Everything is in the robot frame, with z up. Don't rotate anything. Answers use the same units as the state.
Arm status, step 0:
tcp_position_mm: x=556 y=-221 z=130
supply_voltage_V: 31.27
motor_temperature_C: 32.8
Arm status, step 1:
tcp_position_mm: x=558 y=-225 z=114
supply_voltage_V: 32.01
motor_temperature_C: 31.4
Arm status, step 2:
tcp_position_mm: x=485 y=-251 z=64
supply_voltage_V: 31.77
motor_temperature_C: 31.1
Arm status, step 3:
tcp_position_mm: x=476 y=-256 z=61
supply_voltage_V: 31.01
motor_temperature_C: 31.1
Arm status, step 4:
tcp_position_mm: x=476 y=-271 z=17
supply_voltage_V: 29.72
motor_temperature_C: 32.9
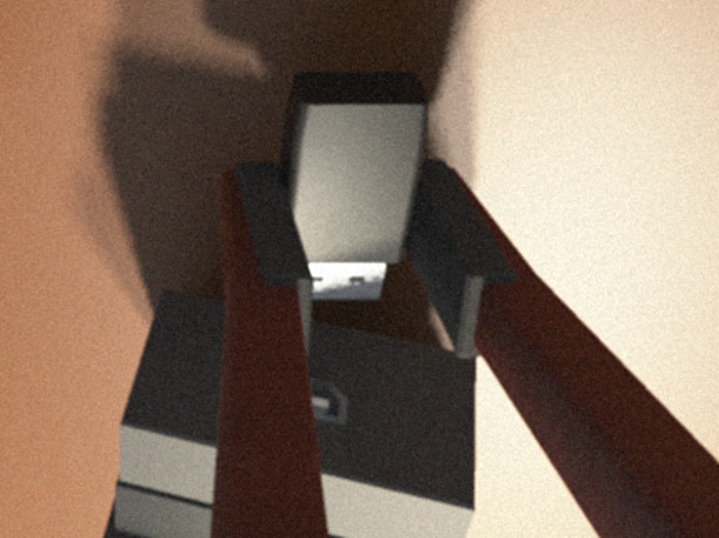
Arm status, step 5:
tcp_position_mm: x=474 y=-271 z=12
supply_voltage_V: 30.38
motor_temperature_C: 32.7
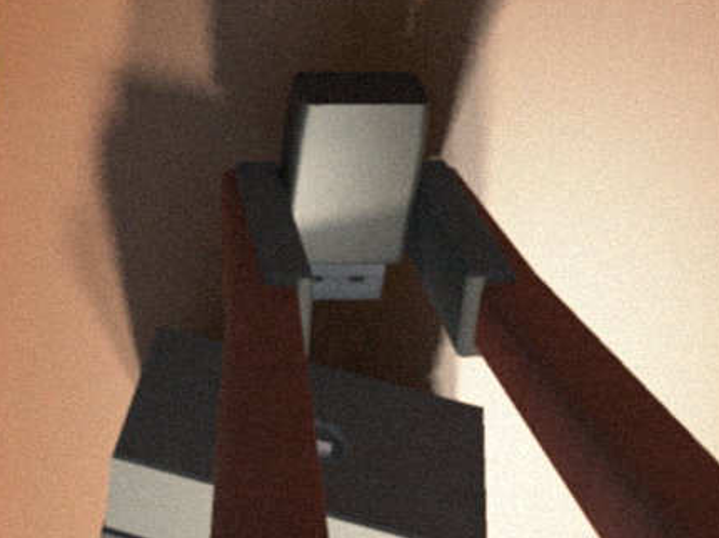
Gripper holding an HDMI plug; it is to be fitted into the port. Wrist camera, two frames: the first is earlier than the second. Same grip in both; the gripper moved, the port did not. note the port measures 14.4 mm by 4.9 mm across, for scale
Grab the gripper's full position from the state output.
x=474 y=-271 z=12
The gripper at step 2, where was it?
x=485 y=-251 z=64
